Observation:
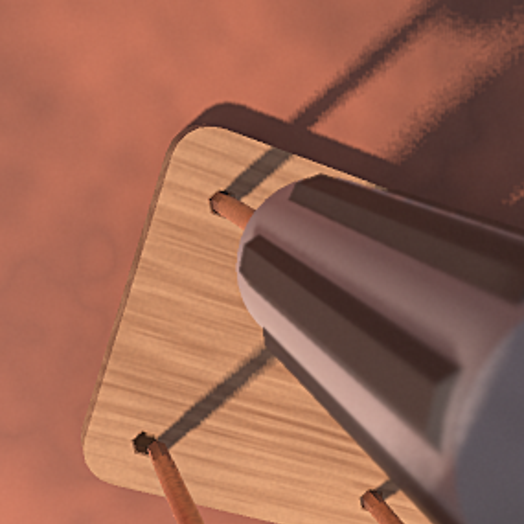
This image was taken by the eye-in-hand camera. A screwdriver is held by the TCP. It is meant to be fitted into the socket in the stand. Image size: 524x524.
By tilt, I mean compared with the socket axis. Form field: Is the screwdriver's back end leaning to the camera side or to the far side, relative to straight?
The back end leans 2° to the camera side.
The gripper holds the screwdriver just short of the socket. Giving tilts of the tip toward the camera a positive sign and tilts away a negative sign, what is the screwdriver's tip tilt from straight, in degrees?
-2°
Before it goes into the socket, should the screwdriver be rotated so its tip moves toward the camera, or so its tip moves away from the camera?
It should be rotated so its tip moves toward the camera.
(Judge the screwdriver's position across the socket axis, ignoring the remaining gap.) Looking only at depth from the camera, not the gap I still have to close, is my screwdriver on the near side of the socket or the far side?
It's on the far side.
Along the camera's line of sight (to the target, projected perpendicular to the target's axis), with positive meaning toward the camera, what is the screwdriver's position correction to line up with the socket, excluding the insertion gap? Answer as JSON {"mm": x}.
{"mm": 1.7}
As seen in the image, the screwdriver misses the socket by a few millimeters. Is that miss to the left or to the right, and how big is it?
To the right, 1.4 mm
